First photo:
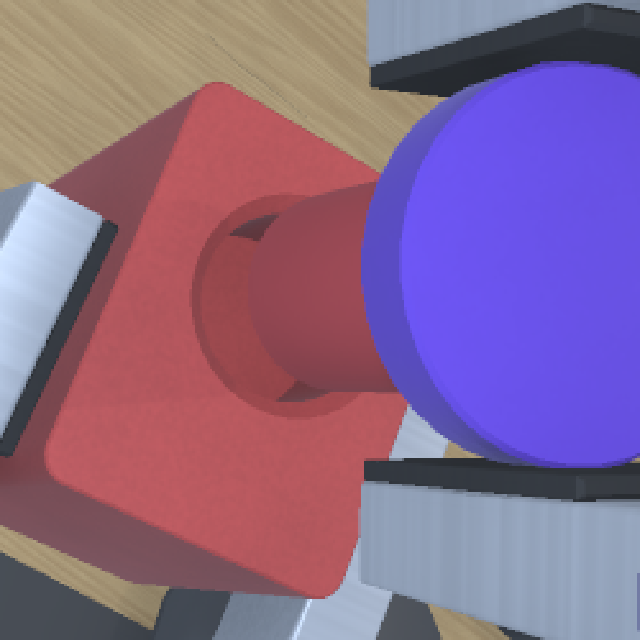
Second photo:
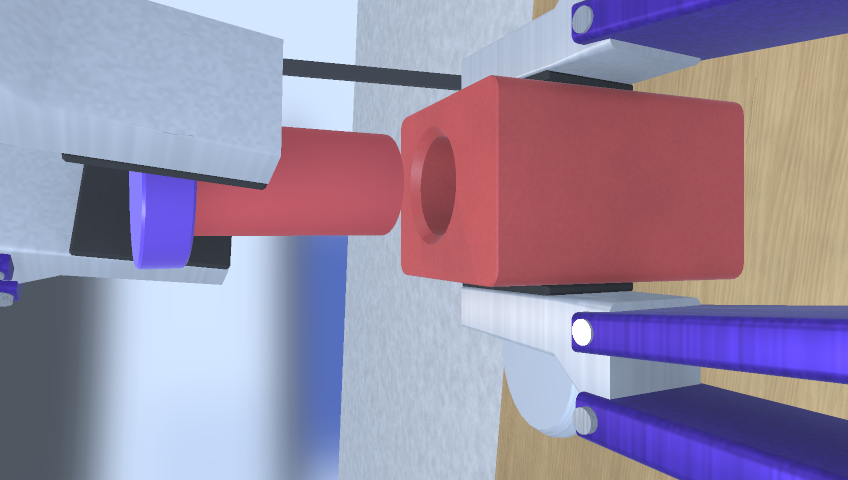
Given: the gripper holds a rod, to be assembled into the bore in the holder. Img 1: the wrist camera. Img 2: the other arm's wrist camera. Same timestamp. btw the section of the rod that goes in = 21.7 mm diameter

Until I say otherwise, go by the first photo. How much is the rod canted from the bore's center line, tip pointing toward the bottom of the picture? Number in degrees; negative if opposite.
-4
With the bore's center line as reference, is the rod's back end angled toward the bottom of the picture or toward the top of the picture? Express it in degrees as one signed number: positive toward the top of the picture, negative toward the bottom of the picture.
-4
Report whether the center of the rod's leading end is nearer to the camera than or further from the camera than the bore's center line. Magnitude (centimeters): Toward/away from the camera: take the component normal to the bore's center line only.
0.02 cm nearer
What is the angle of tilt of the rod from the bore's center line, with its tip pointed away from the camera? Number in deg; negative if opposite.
4
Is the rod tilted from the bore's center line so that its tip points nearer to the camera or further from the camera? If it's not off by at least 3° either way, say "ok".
Further
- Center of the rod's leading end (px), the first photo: [339, 292]
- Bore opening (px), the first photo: [296, 305]
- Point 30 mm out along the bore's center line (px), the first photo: [427, 268]
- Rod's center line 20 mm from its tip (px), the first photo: [424, 283]
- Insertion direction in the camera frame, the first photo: [-0.43, 0.07, 0.90]
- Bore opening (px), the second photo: [431, 185]
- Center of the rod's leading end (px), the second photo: [381, 185]
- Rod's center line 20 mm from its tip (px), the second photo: [291, 181]
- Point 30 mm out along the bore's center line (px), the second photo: [296, 180]
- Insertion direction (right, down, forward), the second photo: [0.93, 0.00, 0.38]
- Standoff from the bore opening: 1.16 cm
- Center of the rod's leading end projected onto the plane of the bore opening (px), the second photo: [431, 186]
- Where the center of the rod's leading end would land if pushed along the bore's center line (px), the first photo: [293, 305]
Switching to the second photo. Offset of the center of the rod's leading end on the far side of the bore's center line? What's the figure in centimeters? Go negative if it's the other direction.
-0.01
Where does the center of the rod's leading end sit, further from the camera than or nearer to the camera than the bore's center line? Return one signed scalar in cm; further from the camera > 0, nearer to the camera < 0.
-0.01
